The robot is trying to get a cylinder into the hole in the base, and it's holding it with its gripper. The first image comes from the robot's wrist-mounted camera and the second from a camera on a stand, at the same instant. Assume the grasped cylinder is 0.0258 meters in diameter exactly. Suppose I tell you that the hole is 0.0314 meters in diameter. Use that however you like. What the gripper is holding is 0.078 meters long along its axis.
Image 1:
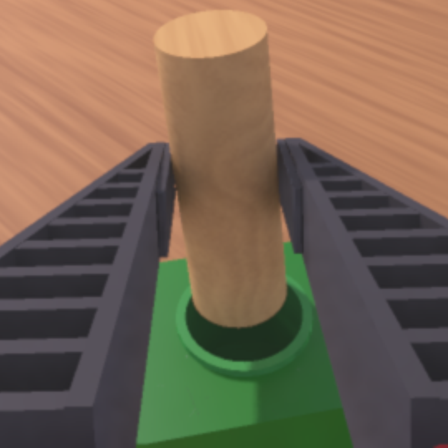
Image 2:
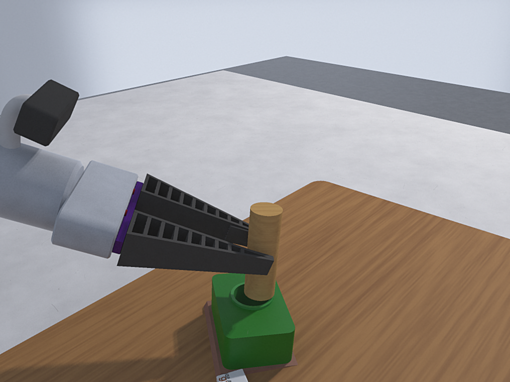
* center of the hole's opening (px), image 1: (243, 312)
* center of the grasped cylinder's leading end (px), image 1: (239, 290)
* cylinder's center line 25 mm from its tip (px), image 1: (231, 217)
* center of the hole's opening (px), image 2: (252, 294)
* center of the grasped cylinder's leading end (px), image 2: (259, 291)
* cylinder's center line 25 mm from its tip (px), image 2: (261, 266)
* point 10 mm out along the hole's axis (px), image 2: (252, 284)
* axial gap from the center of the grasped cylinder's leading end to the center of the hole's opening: 2.1 mm
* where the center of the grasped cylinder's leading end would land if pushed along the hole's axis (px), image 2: (259, 293)
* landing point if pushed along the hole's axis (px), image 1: (239, 295)
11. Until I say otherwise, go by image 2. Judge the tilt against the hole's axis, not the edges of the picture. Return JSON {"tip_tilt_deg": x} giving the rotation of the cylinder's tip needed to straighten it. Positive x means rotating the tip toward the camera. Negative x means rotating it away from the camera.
{"tip_tilt_deg": -2}
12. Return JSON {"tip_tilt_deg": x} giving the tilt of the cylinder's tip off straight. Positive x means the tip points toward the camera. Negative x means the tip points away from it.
{"tip_tilt_deg": 2}
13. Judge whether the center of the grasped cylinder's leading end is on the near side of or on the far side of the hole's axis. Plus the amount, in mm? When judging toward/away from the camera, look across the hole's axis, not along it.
1.4 mm to the far side
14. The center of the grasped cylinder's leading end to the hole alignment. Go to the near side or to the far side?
near side
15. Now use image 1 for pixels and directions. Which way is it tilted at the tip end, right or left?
right
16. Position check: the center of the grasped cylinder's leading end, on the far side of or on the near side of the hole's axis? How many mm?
5.9 mm to the far side
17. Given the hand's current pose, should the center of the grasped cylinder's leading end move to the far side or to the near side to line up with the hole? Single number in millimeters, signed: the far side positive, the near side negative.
-5.9
